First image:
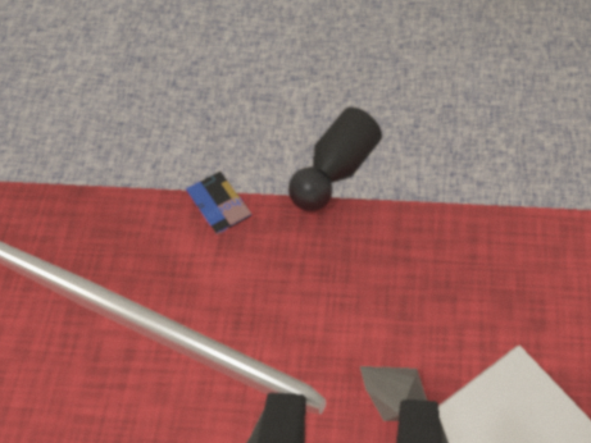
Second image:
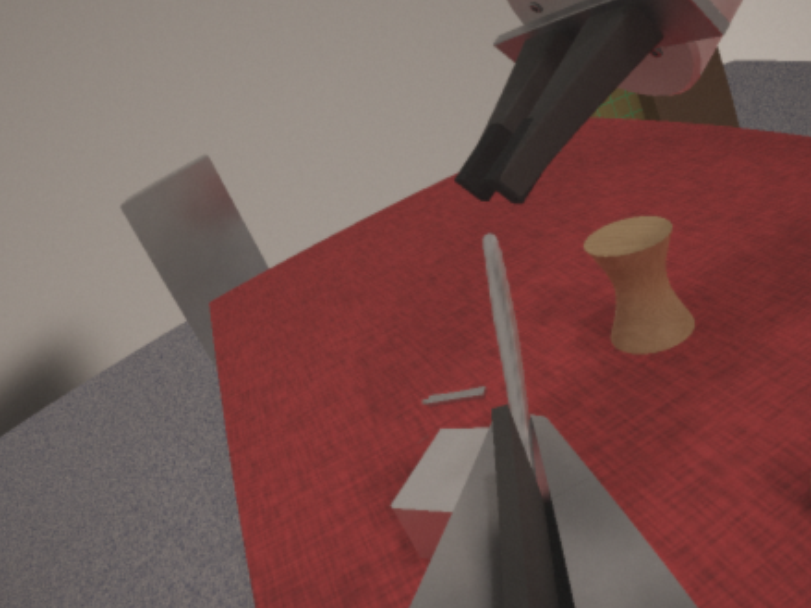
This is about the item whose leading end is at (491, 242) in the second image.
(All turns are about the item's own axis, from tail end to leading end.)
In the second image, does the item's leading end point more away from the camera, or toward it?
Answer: Away
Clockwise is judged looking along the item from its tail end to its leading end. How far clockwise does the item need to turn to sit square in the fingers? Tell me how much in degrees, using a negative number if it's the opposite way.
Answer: 23
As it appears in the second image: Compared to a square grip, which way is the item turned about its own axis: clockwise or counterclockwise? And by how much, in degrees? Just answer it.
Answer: 23° counterclockwise
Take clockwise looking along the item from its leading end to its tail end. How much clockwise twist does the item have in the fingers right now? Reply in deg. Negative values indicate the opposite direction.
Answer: 23
